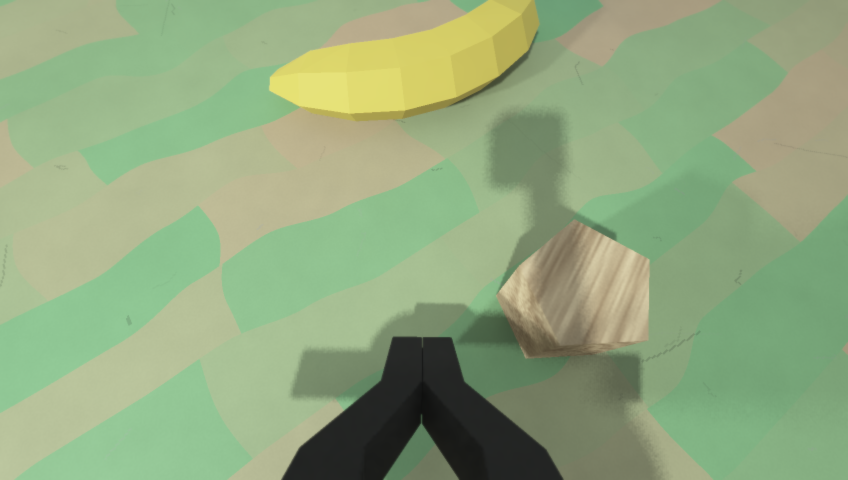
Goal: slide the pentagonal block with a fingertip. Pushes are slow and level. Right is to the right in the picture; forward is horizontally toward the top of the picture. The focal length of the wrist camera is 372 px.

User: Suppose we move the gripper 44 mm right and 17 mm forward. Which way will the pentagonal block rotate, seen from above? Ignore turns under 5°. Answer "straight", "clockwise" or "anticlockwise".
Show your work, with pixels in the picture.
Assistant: The push goes from (421, 357) to (546, 306).
In the picture, it goes mostly right.
The center of mass is at (567, 298).
The push's line passes through the center of mass.
Pushing right, through the center of mass, slides it with almost no turn.
Answer: straight
